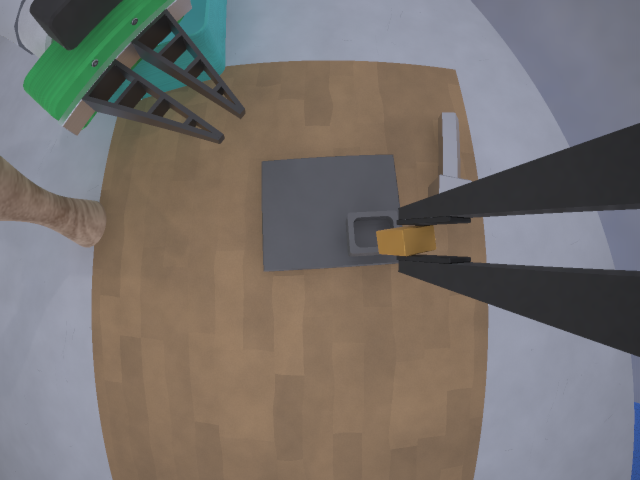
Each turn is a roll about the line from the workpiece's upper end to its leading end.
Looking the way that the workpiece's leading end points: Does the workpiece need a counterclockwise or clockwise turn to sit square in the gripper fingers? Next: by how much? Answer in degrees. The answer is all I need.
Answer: clockwise, 9 degrees

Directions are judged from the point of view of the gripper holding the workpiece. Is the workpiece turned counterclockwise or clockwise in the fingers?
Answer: counterclockwise

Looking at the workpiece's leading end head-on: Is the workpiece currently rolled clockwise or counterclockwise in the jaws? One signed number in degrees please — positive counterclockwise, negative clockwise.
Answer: -9

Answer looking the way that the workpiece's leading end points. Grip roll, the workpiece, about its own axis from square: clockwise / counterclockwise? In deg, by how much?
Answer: counterclockwise, 9 degrees
